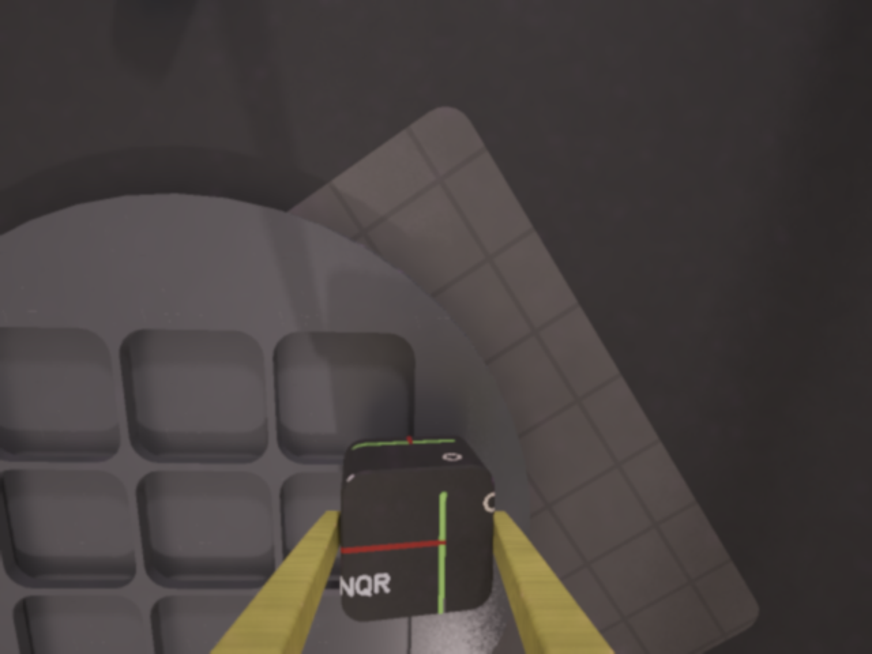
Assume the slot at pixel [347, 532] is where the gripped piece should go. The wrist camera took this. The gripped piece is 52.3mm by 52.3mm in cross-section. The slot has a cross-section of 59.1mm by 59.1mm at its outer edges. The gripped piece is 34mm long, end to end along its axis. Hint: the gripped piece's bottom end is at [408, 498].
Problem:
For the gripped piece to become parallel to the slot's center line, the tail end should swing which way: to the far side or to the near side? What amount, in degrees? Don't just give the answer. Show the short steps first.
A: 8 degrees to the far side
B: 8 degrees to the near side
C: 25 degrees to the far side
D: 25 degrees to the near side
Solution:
Leading end at [408, 498]
30 mm back along its center line: [418, 537]
If it were straight, that would be at [405, 547]
The difference has a component of 10.7 px to the near side
At about 2.58 px/mm, that's 10.7 / 2.58 = 4.1 mm
Its tail end leans asin(4.1 / 30) = 8° that way, so its leading end points to the far side
Answer: A
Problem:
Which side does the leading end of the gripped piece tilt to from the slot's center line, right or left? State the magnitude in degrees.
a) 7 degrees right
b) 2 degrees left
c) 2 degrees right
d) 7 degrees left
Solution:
d
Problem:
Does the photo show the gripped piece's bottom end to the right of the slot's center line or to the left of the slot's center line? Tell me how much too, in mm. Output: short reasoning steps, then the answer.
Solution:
Leading end at [408, 498], slot at [347, 532]
Gap along the axis ≈ 12.4 mm
Pushed straight in, it lands at [408, 482]
Its miss has a component of 52.7 px right
Scale that way ≈ 2.24 px/mm
Offset = 52.7 / 2.24 = 23.5 mm
Answer: right, 23.5 mm
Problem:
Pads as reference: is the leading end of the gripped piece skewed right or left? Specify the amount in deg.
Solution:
left, 8 degrees
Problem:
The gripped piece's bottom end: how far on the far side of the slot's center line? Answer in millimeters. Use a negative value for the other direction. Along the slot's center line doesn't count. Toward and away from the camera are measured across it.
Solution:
-28.8
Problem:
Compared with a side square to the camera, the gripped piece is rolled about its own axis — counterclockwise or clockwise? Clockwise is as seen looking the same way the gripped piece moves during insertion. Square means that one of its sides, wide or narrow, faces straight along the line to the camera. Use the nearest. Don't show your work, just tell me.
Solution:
clockwise
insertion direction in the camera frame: [-0.02, -0.19, 0.98]
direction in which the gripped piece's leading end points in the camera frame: [-0.16, -0.07, 0.98]
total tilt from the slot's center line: 11 degrees
